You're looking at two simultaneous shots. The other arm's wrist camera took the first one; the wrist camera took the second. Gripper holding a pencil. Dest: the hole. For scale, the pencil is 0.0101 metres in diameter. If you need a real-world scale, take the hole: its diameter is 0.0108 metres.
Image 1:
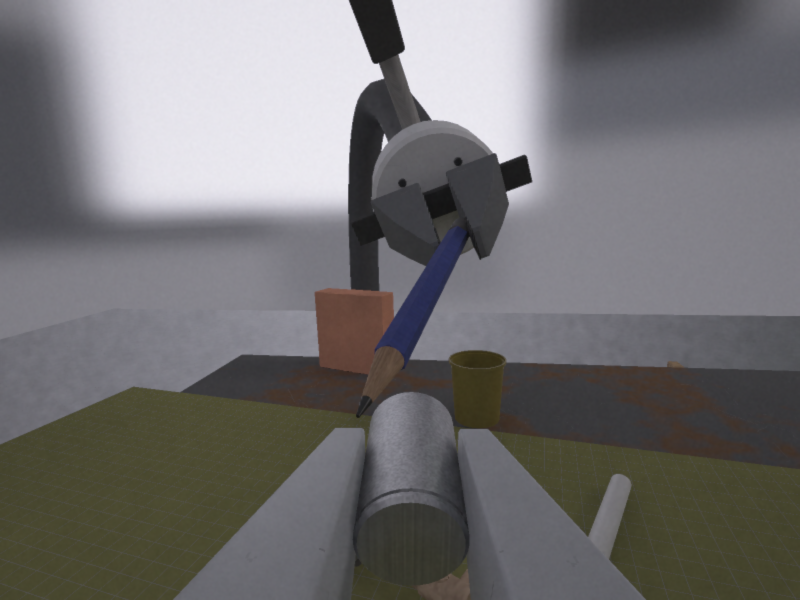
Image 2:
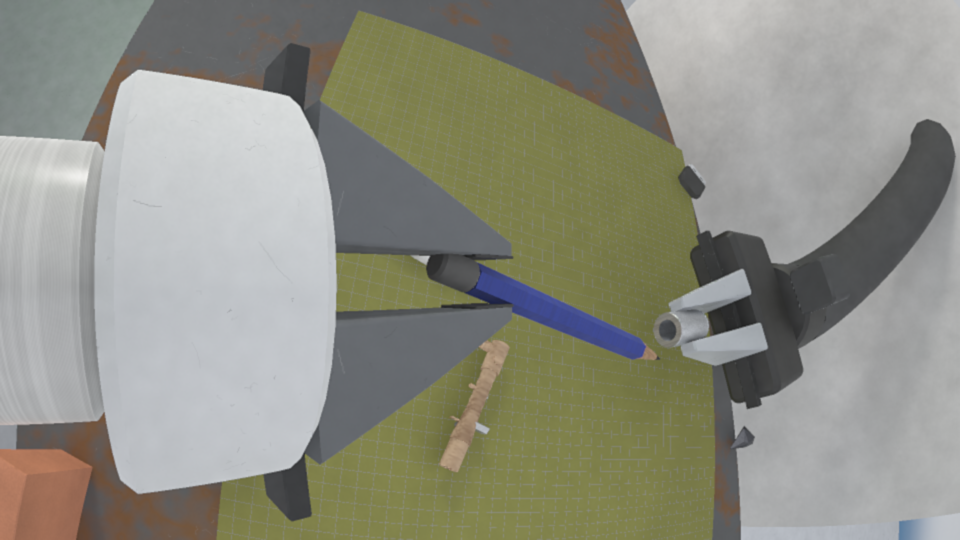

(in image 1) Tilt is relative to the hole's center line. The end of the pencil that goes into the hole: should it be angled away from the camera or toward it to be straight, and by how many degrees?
Toward the camera, 12.7°
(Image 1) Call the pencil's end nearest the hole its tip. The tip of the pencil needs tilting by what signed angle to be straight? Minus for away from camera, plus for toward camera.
+12.7°
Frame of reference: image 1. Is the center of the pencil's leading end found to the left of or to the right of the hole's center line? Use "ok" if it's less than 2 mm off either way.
left
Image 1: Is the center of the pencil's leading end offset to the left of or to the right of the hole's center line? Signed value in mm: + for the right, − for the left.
-12.4
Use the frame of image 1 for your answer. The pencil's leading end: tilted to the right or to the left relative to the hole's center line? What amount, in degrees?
14.9° left
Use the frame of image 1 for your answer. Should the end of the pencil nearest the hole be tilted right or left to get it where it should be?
right
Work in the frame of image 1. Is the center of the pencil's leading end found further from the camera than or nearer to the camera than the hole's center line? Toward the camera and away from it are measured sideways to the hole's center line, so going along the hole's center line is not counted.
further
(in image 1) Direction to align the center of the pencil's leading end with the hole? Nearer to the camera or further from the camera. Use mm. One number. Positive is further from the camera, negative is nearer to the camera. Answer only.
-4.7
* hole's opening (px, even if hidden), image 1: (411, 427)
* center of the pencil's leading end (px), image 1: (357, 416)
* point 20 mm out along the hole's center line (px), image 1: (411, 381)
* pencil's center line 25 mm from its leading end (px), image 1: (391, 355)
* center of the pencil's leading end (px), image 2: (659, 358)
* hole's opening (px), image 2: (667, 330)
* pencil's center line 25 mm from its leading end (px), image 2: (634, 348)
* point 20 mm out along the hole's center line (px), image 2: (644, 334)
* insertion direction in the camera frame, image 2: [0.83, 0.01, 0.55]
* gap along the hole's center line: 8.9 mm
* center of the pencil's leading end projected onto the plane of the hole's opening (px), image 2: (668, 356)
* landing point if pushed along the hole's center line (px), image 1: (352, 439)
